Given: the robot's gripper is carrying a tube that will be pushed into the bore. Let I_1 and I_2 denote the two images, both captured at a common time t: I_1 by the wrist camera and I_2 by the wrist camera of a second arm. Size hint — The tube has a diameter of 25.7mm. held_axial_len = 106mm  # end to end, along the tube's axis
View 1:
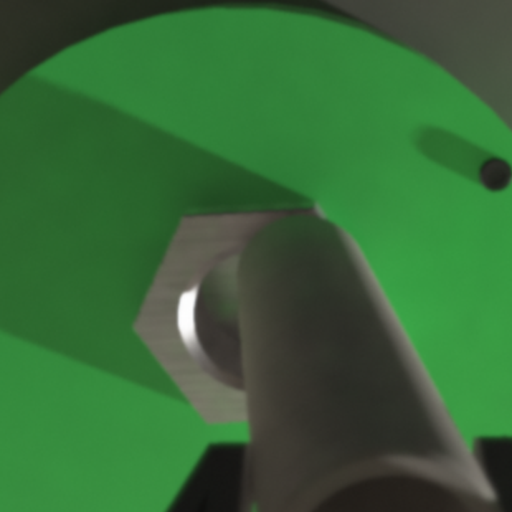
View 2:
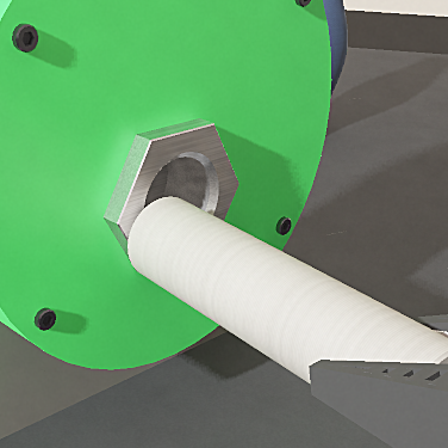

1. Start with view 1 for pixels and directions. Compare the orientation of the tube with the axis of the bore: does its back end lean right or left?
right
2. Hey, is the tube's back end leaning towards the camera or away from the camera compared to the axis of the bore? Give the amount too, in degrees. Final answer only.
1° towards
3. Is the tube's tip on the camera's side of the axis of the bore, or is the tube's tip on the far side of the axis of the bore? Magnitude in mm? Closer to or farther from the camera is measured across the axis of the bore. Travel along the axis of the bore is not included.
10.2 mm to the camera's side
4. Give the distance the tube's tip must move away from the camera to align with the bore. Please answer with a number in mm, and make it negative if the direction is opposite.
10.2
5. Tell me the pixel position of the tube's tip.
[301, 279]
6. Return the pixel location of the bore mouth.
[258, 320]
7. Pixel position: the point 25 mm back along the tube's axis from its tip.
[313, 318]
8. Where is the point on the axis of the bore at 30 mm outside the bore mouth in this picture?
[247, 374]
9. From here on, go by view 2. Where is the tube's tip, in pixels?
[162, 237]
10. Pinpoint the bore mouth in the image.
[182, 202]
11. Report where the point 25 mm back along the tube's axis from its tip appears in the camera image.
[214, 267]
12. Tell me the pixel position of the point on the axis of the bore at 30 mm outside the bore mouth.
[253, 233]
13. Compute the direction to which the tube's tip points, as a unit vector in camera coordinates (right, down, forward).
[-0.61, -0.42, 0.67]
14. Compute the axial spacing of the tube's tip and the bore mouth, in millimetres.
1.5
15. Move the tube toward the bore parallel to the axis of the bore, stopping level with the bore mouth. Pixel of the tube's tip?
[159, 235]
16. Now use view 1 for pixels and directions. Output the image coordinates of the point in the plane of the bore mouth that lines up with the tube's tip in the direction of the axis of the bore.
[302, 277]
